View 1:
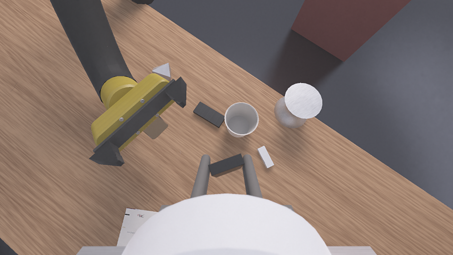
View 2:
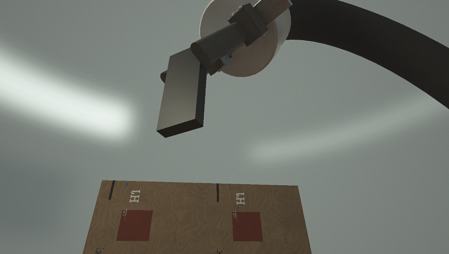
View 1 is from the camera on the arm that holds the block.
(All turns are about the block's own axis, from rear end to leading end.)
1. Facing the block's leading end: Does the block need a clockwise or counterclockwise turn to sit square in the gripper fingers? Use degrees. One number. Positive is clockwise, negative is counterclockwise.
-20
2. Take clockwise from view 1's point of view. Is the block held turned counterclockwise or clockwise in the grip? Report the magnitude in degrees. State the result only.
counterclockwise, 20°
